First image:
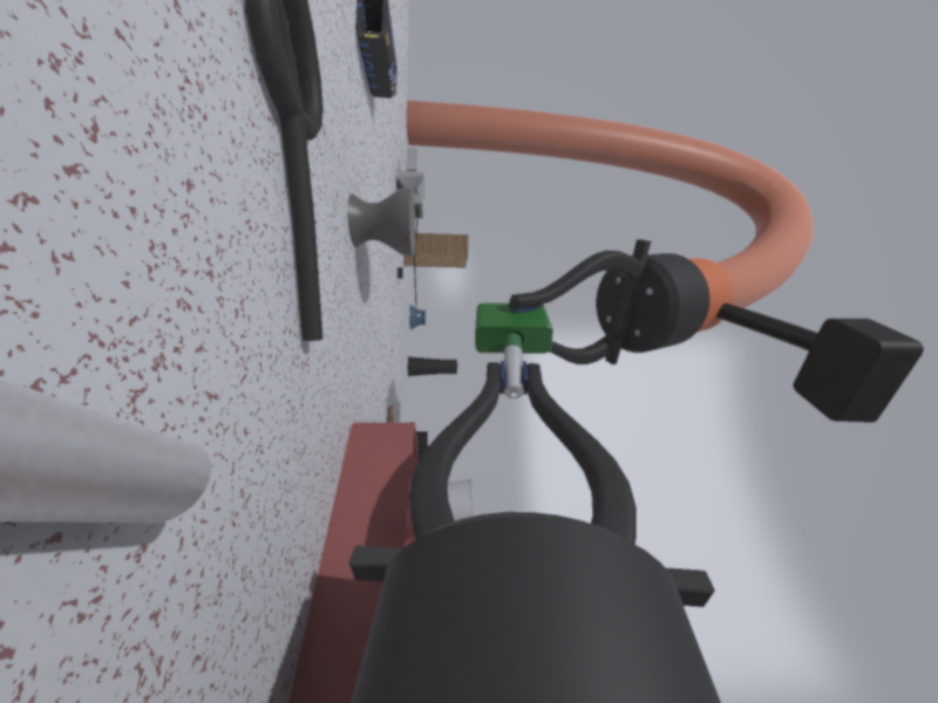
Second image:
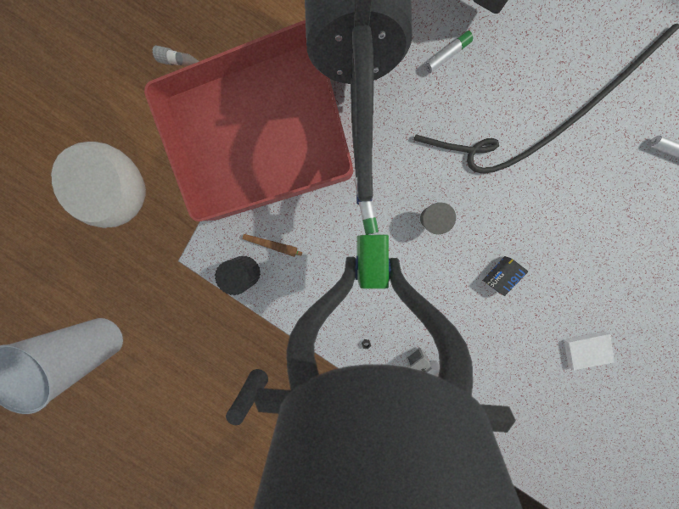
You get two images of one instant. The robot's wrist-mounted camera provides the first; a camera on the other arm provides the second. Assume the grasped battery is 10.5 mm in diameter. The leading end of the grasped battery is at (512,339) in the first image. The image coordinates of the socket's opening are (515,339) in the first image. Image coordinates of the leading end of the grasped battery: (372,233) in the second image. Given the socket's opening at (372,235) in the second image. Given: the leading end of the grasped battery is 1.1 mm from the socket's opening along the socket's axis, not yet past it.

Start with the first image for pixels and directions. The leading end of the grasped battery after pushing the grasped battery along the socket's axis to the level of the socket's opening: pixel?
(512,338)
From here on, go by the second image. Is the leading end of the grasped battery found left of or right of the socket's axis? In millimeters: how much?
Right, 0.1 mm
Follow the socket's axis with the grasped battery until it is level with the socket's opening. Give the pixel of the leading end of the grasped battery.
(372,235)
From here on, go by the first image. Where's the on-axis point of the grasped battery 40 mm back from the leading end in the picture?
(513,387)
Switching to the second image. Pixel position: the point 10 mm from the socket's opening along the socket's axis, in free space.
(372,222)
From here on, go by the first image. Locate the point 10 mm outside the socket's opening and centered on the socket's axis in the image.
(516,347)
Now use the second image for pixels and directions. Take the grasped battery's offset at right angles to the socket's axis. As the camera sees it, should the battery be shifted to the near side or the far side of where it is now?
the near side
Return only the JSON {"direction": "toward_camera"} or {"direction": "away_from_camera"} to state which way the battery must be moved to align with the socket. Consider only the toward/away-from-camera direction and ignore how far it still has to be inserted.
{"direction": "toward_camera"}
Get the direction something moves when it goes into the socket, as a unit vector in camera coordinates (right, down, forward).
[0.01, 1.00, 0.06]
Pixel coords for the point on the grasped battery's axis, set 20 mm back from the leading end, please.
(366,208)
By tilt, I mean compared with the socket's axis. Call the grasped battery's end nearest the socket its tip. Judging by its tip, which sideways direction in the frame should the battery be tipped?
Left
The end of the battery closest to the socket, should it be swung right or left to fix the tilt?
It should be swung left.
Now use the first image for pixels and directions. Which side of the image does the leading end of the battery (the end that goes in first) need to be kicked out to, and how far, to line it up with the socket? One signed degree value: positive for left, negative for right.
4°
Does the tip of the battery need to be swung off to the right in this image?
No.
